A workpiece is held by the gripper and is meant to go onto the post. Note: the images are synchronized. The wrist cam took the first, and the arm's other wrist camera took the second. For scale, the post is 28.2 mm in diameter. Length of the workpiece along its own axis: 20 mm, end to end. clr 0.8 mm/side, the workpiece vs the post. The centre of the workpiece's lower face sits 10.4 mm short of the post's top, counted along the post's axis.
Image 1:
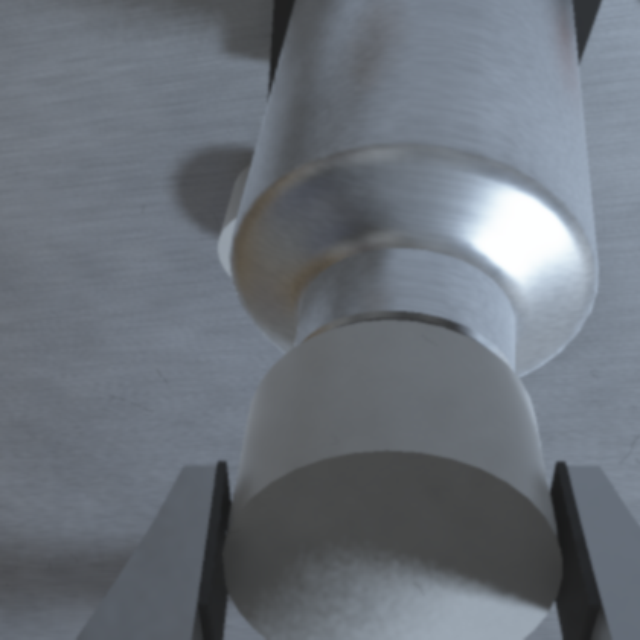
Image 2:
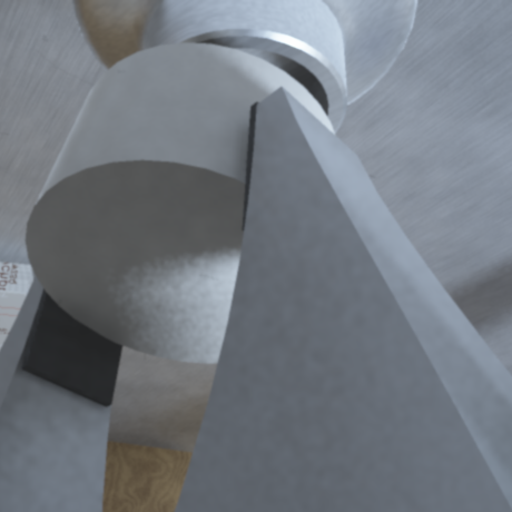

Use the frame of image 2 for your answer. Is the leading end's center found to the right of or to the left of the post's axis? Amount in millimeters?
Left, 4 mm
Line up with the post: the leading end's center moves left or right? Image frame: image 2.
Right
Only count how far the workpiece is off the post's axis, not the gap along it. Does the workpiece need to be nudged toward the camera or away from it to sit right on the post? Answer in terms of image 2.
Away from it
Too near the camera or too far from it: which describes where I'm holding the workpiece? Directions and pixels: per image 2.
Too near the camera.
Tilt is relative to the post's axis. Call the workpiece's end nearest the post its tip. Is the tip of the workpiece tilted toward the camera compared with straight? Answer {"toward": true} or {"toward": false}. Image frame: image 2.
{"toward": false}
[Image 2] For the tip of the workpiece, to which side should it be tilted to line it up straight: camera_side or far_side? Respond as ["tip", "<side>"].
["tip", "camera_side"]
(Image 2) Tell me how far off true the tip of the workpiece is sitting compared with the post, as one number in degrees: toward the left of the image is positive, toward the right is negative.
-7.8°
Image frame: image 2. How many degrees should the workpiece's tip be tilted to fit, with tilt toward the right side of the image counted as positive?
-7.8°
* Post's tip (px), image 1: (401, 387)
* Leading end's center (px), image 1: (390, 434)
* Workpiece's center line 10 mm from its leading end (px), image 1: (390, 500)
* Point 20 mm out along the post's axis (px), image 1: (388, 534)
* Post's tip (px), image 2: (243, 111)
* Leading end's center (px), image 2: (209, 158)
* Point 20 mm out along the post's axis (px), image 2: (241, 238)
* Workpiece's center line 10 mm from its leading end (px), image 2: (195, 214)
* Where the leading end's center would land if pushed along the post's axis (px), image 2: (212, 94)
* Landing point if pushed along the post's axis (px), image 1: (397, 362)
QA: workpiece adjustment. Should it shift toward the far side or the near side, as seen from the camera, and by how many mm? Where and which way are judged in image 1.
Far side, 5 mm
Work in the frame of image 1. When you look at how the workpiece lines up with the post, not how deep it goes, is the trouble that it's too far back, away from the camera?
No
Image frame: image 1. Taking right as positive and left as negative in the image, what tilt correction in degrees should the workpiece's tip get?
3.6°
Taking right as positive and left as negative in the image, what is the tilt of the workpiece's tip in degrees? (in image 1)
-3.6°
